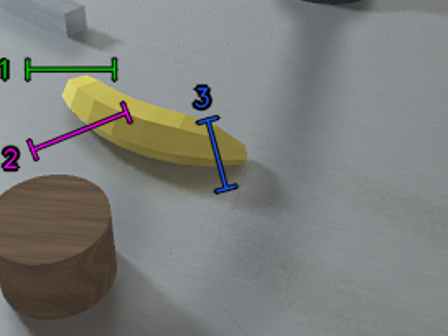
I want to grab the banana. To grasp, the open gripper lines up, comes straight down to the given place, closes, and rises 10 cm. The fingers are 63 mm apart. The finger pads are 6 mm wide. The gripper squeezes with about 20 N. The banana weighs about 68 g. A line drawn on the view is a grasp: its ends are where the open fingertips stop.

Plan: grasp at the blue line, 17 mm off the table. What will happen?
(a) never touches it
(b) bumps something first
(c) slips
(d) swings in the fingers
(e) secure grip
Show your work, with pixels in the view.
Open fingertips: [207, 120] and [226, 188]
Way in: clear.
The fingers overlap it by 6 mm from their tips.
They meet a corner or a slope.
That's too steep for friction to hold.
Answer: c
